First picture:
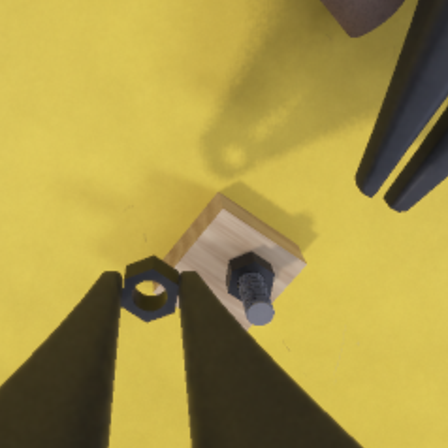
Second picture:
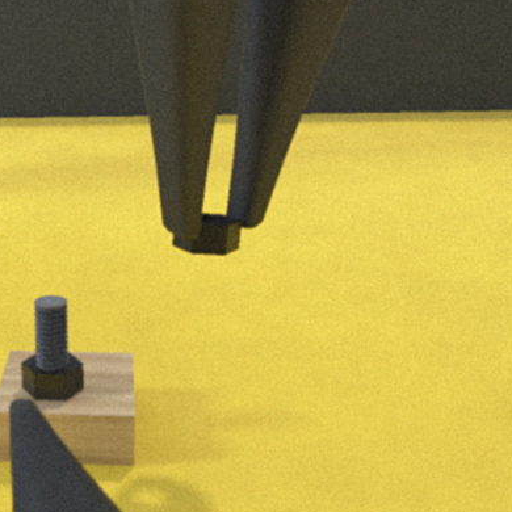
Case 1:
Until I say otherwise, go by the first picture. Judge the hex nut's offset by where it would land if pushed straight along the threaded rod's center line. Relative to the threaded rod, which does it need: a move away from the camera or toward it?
away
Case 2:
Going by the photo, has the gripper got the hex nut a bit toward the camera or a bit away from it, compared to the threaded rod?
A bit toward the camera, 23 mm.
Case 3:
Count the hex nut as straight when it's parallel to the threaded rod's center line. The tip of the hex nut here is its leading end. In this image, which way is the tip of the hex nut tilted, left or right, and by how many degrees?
Right, 4 degrees
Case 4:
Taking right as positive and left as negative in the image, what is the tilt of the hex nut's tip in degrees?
4°
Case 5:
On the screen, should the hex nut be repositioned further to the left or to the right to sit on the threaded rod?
It should be repositioned further to the right.
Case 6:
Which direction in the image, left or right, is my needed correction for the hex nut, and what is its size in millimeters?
Right, 26 mm
